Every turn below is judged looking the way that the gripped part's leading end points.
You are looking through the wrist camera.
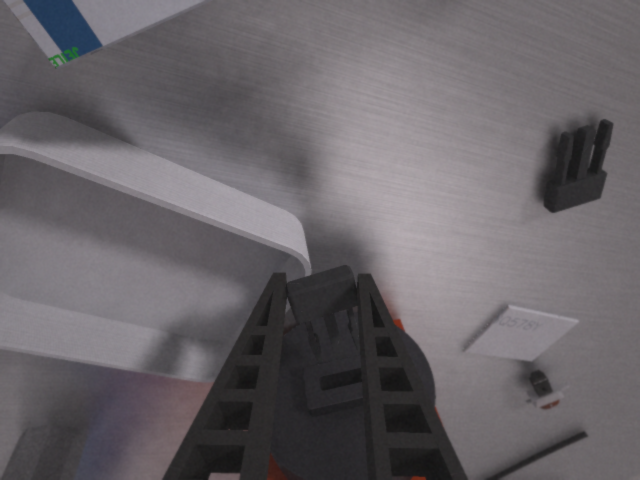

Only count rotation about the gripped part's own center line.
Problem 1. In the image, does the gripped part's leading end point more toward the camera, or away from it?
Away

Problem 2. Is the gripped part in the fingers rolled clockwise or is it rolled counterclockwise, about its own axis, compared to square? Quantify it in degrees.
Counterclockwise, 13°
